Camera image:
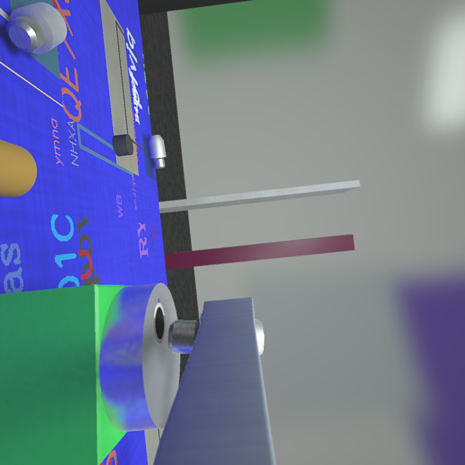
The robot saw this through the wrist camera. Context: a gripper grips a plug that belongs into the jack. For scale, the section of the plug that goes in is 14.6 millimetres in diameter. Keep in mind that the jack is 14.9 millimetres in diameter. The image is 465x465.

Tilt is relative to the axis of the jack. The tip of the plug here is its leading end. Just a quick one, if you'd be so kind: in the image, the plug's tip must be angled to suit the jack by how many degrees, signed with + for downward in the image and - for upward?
+6.2°

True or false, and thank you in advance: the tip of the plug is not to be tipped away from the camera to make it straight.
False

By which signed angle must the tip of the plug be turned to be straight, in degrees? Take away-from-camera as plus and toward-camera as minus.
+5.6°

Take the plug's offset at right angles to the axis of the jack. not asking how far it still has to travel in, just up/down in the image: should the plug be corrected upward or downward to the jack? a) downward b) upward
b

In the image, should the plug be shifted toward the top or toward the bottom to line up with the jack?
Toward the top

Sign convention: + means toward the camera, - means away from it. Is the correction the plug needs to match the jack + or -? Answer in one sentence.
The correction is -.

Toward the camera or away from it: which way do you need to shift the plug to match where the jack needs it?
Away

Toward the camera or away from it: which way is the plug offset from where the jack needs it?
Toward
